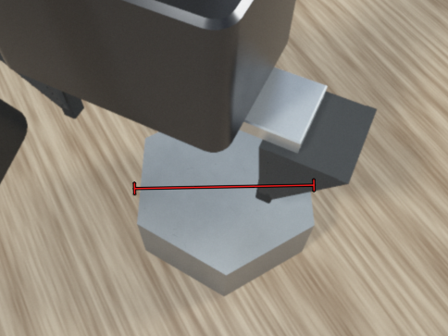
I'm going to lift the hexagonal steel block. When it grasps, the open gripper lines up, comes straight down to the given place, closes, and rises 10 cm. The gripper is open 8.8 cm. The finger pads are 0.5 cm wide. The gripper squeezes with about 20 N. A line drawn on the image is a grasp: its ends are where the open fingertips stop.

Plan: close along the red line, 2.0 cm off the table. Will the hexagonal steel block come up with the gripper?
Yes
